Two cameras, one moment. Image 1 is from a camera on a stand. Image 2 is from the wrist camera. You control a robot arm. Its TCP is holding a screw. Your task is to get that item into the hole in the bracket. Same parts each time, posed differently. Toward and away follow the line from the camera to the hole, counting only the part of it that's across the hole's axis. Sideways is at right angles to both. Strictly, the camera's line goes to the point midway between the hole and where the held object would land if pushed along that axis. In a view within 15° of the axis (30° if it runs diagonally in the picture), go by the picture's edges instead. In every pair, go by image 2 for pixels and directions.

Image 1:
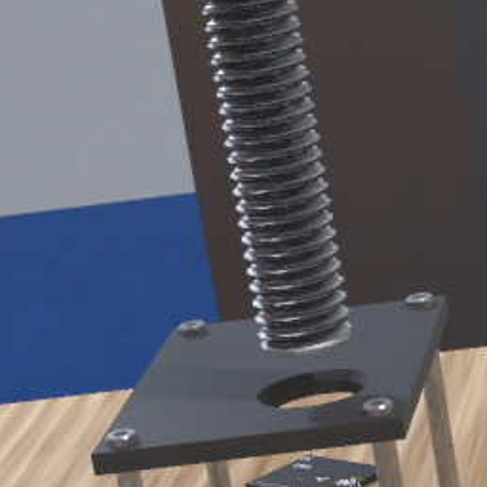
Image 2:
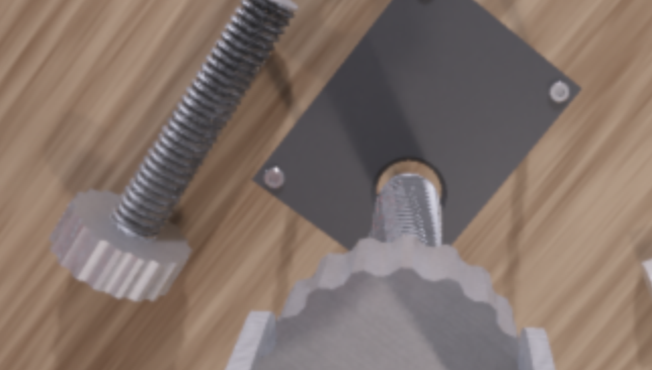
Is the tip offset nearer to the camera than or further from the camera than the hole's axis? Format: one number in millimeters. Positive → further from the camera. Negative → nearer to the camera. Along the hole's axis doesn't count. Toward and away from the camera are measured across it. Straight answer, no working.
0.0
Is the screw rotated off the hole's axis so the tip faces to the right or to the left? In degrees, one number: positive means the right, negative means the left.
0
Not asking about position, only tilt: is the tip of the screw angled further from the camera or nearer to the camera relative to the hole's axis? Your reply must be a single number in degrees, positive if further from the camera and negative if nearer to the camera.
0

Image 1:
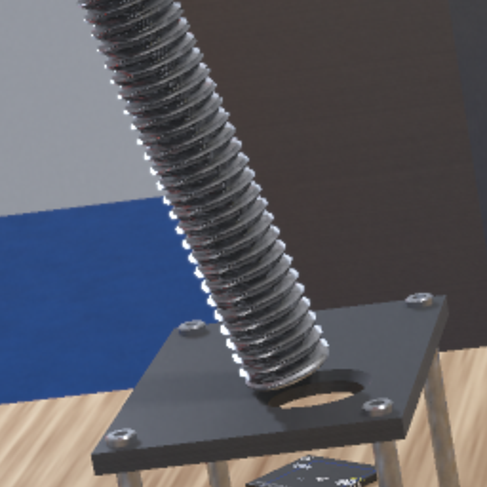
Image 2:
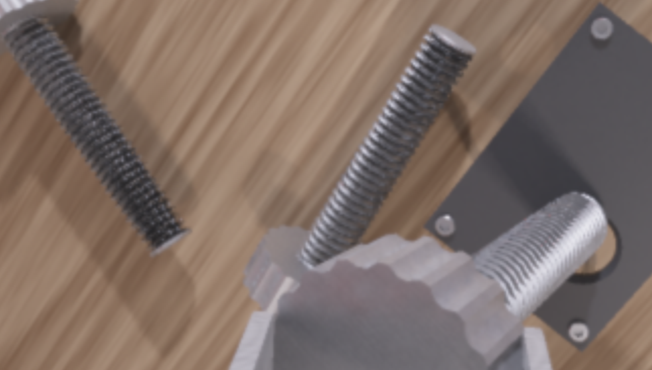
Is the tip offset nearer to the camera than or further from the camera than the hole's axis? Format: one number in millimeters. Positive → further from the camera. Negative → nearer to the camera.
-8.1
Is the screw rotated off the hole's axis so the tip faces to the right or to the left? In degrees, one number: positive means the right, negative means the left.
14

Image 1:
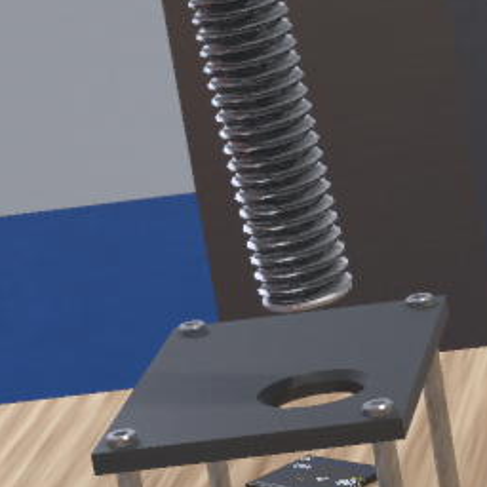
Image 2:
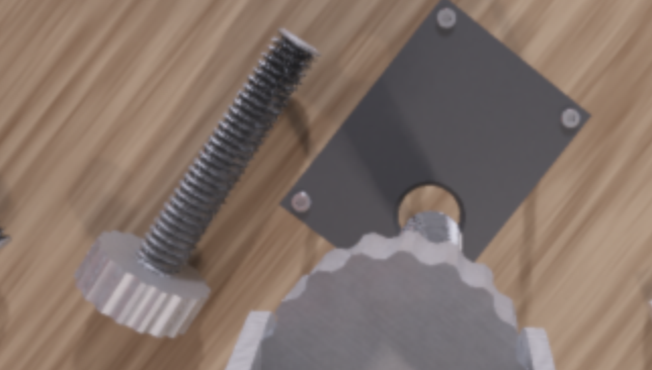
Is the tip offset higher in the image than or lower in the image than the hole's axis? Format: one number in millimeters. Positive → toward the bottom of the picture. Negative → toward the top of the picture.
3.8
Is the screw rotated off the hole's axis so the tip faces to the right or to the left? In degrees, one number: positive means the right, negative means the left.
5
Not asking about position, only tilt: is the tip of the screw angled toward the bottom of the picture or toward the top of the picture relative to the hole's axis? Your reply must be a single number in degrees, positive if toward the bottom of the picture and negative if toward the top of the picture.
-1

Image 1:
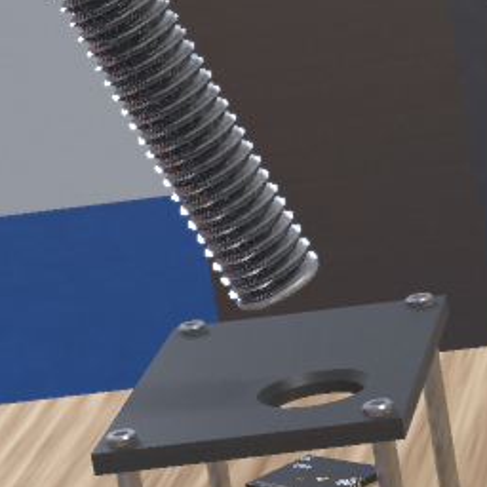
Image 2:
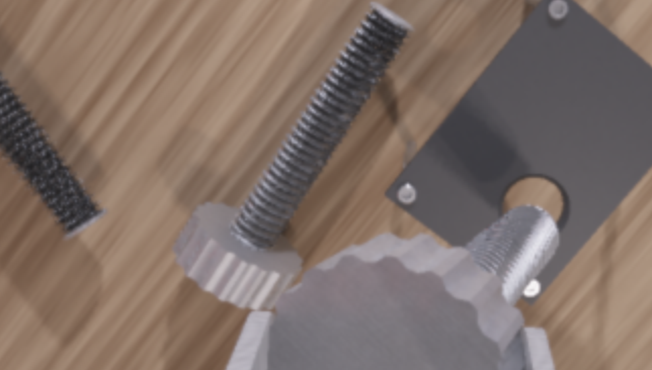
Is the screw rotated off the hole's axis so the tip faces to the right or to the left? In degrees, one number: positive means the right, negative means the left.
16
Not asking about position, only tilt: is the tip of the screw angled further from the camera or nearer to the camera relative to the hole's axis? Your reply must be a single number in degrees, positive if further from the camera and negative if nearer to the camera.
12

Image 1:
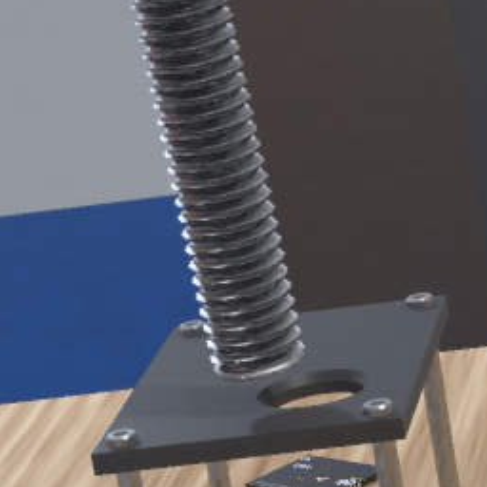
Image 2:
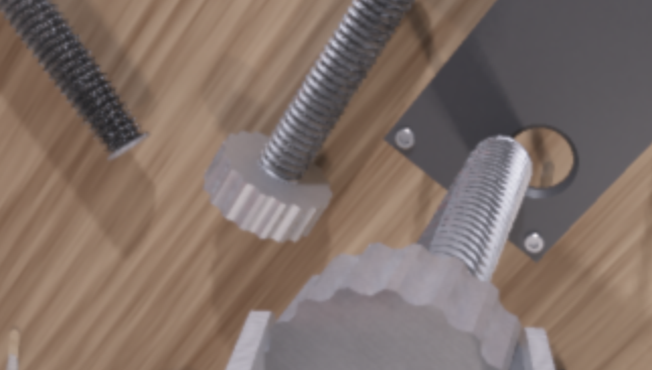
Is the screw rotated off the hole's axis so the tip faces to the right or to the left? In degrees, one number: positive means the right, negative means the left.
3
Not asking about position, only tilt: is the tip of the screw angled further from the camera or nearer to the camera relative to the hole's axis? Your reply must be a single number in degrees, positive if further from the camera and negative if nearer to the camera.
-2
